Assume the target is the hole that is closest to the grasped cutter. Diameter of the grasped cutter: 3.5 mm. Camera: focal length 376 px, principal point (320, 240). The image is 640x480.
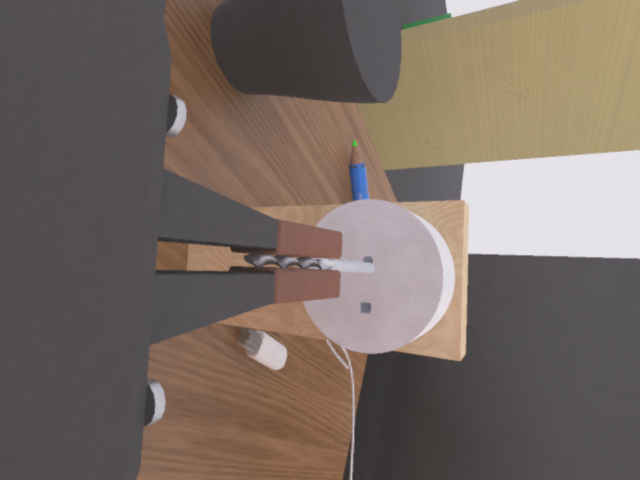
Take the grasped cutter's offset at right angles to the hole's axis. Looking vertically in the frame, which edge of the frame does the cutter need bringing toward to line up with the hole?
The top edge
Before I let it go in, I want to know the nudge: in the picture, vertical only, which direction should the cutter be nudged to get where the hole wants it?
Up
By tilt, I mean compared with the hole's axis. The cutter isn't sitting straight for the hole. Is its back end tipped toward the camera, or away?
Away
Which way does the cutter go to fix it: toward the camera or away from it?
Away from the camera, 4.0 mm.
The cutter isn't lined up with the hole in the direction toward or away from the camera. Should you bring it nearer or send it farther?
Farther
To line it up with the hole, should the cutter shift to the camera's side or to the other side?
the other side
